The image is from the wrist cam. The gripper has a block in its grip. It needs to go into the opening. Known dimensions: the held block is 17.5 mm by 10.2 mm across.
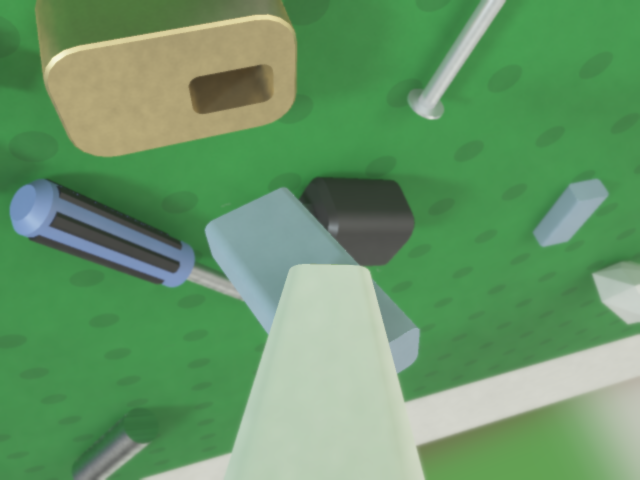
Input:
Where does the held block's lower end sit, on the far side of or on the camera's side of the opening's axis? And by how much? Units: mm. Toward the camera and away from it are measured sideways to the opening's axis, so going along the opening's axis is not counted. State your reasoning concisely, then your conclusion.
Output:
Tip at (250, 223), opening at (232, 89)
Gap along the axis ≈ 38.4 mm
Pushed straight in, it lands at (206, 79)
Its miss has a component of 16.8 px towards the camera
Scale that way ≈ 3.35 px/mm
Offset = 16.8 / 3.35 = 5.0 mm
=> Camera's side, 5.0 mm

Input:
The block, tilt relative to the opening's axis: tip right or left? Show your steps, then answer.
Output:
Tip at (250, 223)
10 mm back along its center line: (277, 255)
If it were straight, that would be at (264, 268)
The difference has a component of 16.1 px right
At about 5.65 px/mm, that's 16.1 / 5.65 = 2.8 mm
Its back end leans asin(2.8 / 10) = 16° that way, so its tip points left
=> Left

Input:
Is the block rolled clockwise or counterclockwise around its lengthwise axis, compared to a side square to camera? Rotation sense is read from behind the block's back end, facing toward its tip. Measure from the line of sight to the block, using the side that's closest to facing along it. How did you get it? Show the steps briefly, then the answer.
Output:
Across its tip, its midline runs from (208, 244) to (291, 203)
Square to the camera, that would run from (214, 253) to (287, 194)
So it's rolled about 19° clockwise
=> Clockwise

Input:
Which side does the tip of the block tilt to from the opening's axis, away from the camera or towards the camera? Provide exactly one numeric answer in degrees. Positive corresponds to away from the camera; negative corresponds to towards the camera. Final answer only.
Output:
12
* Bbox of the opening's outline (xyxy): [188, 64, 273, 114]
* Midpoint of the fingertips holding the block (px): (328, 307)
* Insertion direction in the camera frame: [-0.30, -0.82, 0.48]
